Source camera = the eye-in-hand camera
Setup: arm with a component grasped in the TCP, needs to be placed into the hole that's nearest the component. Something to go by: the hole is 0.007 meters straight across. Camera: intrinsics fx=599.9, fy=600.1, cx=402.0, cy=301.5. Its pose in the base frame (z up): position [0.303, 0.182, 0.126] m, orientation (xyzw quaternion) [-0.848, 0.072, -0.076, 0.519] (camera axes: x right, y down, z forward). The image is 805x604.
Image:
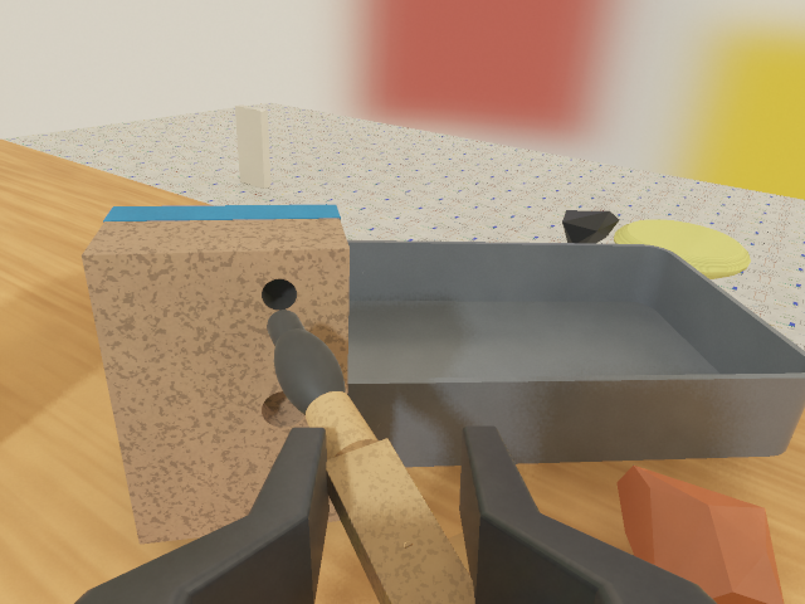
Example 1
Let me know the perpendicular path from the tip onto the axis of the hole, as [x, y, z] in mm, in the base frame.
[0.0, 0.0, 0.0]
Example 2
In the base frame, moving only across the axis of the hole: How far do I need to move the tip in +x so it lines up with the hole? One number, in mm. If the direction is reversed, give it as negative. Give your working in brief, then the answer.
Move right ≈ 0.0 mm, along [1.00, 0.00, 0.01]
Move away from the camera ≈ 0.0 mm, along [0.01, 0.00, -1.00]
x: 0.0 × 1.0 + 0.0 × 0.01 = 0.0 mm
Answer: 0.0
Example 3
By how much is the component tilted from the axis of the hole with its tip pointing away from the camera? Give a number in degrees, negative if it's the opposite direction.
-13
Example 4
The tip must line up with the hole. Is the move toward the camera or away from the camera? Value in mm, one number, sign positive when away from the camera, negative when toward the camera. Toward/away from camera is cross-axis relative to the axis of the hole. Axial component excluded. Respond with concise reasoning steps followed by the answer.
Tip at [280, 320], hole at [279, 294]
Gap along the axis ≈ 10.7 mm
Pushed straight in, it lands at [279, 294]
Its miss has a component of 0.0 px toward the camera
Scale that way ≈ 4.51 px/mm
Offset = 0.0 / 4.51 = 0.0 mm
Answer: 0.0
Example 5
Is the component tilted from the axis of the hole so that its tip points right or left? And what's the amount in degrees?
17° left
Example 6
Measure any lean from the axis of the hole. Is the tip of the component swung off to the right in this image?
No.
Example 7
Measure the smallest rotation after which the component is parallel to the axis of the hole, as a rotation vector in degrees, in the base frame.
[-12, 0, -17]
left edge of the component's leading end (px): [267, 323]
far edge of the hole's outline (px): [280, 310]
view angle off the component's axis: 44°
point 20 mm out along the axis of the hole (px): [282, 346]
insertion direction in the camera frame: [-0.20, -0.45, 0.87]
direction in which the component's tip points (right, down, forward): [-0.46, -0.59, 0.66]
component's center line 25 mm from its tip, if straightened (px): [285, 401]
